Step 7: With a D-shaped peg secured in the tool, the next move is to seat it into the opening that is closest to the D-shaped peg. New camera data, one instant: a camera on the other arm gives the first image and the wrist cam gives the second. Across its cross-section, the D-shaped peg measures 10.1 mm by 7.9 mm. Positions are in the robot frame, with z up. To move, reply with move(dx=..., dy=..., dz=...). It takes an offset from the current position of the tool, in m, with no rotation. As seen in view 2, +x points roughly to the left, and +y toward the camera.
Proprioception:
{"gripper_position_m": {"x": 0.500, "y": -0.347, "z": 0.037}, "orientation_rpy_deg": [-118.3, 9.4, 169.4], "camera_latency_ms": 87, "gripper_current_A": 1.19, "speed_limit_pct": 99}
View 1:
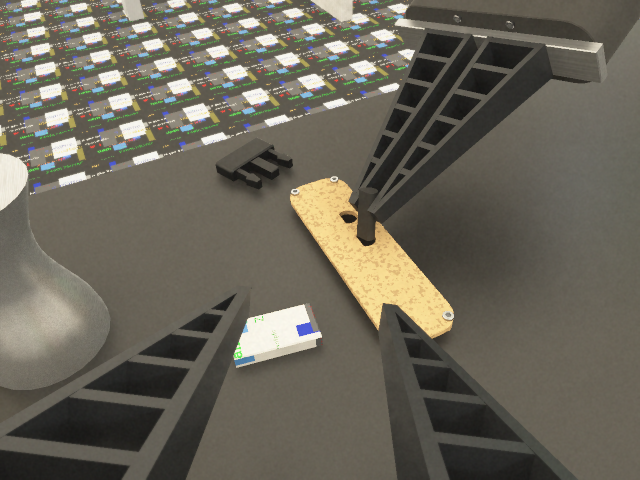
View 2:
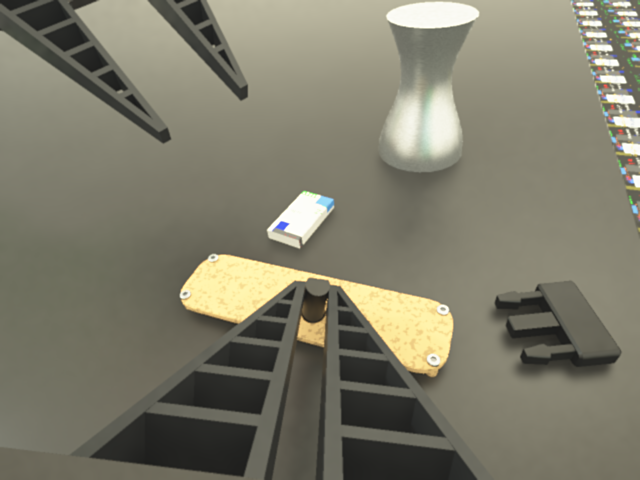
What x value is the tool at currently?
0.500

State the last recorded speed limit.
99%

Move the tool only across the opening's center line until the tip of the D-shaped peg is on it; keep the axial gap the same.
move(dx=0.000, dy=0.000, dz=0.000)
